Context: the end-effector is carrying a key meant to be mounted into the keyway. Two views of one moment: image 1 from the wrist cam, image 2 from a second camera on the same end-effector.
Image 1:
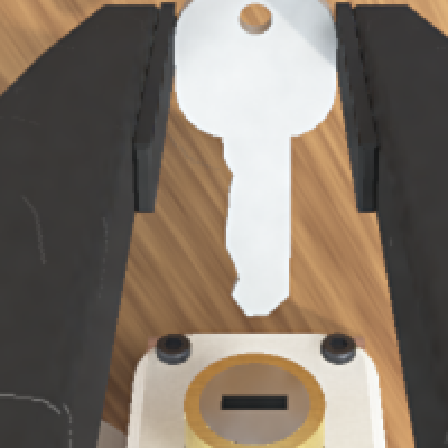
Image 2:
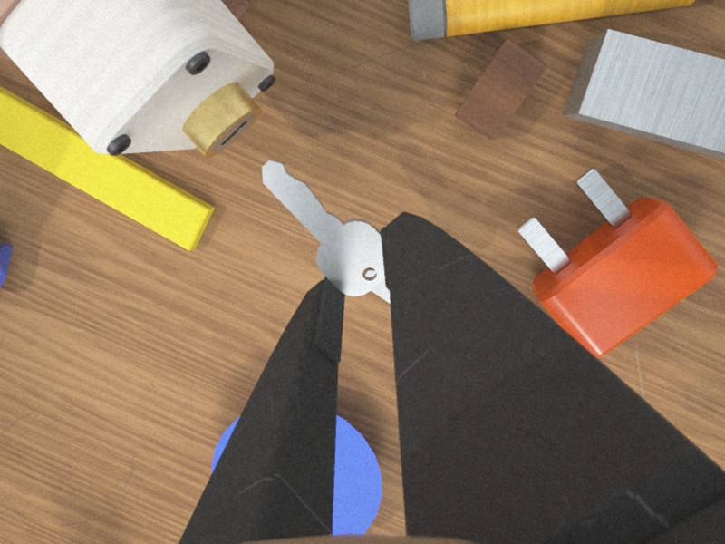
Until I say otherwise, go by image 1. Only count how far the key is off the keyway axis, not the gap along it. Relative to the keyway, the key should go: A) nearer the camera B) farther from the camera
A
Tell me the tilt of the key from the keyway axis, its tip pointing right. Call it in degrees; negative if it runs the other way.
0
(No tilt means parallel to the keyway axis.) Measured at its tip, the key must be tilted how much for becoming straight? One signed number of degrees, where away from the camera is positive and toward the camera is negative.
+10°
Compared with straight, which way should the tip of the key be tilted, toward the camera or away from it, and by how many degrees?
Away from the camera, 10°
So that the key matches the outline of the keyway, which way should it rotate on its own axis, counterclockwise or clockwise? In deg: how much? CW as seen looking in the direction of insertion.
0°
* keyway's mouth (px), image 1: (254, 402)
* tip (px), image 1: (256, 310)
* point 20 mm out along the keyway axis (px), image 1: (254, 284)
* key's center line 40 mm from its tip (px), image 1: (255, 21)
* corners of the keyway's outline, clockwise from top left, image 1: (221, 396), (287, 396), (288, 409), (220, 409)
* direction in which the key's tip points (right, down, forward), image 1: [0.00, 0.93, 0.37]
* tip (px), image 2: (266, 162)
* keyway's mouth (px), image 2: (233, 133)
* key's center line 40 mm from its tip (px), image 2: (367, 270)
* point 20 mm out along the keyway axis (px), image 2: (287, 194)
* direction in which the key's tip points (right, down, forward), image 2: [-0.66, -0.70, -0.26]
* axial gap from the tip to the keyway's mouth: 0.97 cm
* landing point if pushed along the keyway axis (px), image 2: (241, 134)
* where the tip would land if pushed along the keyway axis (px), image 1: (256, 365)
